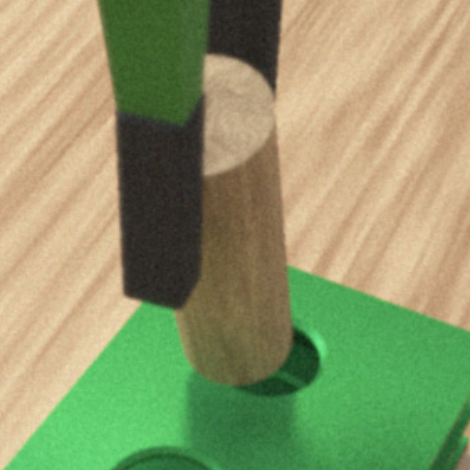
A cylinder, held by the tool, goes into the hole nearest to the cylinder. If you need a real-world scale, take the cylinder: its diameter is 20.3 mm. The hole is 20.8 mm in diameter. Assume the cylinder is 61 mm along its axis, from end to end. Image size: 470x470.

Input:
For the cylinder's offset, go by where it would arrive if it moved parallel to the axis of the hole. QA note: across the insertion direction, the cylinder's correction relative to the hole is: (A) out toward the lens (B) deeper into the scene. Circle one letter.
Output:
B
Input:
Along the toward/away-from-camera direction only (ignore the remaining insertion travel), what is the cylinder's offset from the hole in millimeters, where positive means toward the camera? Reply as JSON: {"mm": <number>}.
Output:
{"mm": 6.6}
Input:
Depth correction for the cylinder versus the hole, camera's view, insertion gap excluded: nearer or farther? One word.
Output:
farther
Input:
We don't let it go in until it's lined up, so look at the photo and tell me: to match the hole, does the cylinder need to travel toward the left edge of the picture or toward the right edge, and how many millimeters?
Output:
Toward the right edge, 5.9 mm
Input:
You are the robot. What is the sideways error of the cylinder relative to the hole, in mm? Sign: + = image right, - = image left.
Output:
-5.9 mm
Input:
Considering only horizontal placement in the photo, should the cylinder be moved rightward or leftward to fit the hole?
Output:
It should be moved rightward.
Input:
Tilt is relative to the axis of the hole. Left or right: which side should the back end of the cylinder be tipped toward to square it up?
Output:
Right
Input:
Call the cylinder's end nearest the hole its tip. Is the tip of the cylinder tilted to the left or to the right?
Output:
The tip is tilted to the right.
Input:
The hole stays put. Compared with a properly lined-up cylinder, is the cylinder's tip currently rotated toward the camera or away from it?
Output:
The tip is rotated 17° away from the camera.
